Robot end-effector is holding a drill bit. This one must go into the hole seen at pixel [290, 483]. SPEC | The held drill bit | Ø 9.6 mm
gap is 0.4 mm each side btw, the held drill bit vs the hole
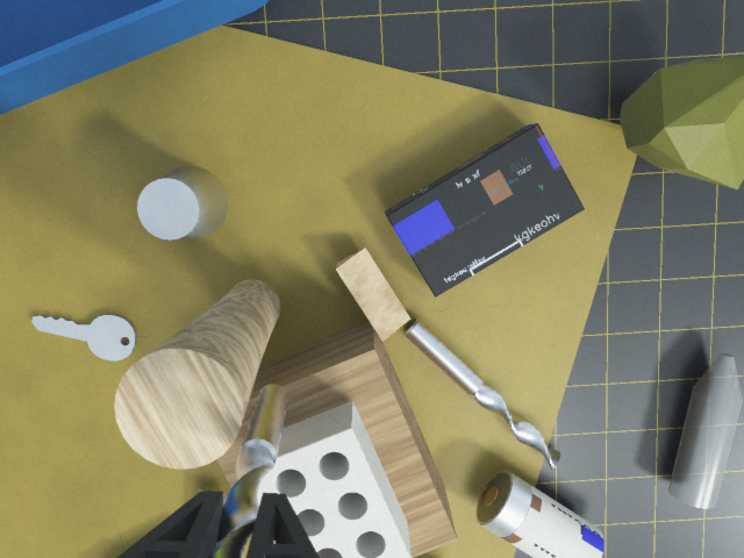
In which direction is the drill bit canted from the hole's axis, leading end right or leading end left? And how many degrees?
2° left
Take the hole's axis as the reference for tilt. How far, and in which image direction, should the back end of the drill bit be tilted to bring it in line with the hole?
2° to the left
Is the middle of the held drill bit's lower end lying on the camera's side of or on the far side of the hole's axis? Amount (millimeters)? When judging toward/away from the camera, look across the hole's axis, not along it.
32 mm to the camera's side
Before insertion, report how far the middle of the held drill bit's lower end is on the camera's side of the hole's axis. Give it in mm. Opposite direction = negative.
32
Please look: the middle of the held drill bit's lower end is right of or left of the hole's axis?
Left
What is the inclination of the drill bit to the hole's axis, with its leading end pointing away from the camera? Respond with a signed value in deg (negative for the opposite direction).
0
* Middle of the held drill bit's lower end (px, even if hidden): [273, 397]
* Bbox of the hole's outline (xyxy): [275, 469, 306, 497]
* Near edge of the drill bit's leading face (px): [276, 386]
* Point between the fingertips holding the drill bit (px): [242, 507]
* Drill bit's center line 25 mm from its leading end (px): [264, 431]
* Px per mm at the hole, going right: 2.9
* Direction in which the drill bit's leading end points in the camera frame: [-0.05, -0.20, 0.98]
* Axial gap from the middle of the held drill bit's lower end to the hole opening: 9 mm
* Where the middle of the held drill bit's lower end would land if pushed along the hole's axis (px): [277, 387]
